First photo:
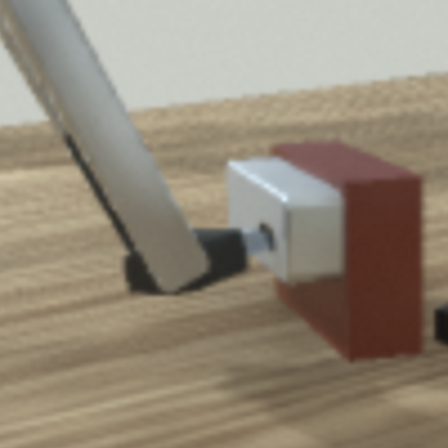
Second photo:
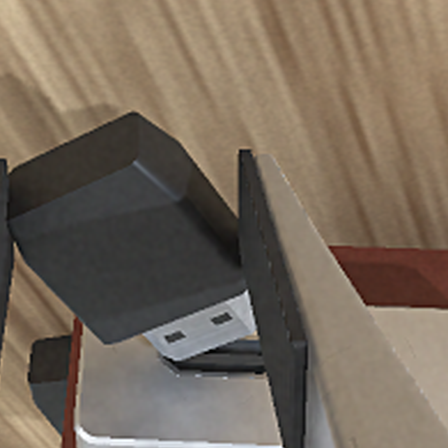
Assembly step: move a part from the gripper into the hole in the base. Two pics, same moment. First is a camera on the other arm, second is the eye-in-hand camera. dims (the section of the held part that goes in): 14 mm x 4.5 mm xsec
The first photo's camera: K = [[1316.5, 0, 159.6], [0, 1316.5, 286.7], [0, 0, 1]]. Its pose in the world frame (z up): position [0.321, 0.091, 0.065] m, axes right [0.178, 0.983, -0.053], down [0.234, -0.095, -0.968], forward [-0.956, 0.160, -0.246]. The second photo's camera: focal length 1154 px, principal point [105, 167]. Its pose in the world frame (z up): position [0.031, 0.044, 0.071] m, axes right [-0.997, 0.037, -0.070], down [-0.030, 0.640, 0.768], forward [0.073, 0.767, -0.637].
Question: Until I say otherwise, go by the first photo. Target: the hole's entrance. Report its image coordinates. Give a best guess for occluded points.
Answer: [266, 235]

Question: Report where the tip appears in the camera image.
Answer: [246, 237]

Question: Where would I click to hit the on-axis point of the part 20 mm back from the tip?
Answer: [184, 262]

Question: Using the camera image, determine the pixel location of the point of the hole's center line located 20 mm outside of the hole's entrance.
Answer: [183, 243]

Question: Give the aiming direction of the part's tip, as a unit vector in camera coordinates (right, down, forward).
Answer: [0.74, -0.30, 0.60]

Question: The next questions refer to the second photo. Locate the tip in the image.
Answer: [214, 333]

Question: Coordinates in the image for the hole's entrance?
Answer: [221, 355]

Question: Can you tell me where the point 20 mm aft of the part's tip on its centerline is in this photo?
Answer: [125, 230]

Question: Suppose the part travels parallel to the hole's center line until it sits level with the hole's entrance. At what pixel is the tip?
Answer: [213, 356]

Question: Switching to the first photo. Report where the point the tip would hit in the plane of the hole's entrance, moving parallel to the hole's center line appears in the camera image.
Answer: [267, 236]

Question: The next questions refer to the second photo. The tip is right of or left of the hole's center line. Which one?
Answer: Left

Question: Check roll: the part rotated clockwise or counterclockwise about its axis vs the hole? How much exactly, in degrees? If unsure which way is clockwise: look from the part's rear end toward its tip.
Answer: 5° counterclockwise

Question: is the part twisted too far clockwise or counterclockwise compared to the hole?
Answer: counterclockwise

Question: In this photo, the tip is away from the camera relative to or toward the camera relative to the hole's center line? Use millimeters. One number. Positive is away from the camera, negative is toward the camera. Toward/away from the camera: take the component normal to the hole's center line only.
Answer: -0.2

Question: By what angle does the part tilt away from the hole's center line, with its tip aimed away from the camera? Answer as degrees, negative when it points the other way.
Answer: -5

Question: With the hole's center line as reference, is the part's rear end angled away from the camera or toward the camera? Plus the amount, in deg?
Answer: 5° away

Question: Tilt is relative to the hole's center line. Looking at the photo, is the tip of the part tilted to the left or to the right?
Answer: To the right.

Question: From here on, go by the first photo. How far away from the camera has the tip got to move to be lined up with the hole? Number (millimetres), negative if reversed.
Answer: 1.0

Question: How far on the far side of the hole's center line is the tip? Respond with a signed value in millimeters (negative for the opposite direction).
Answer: -1.0
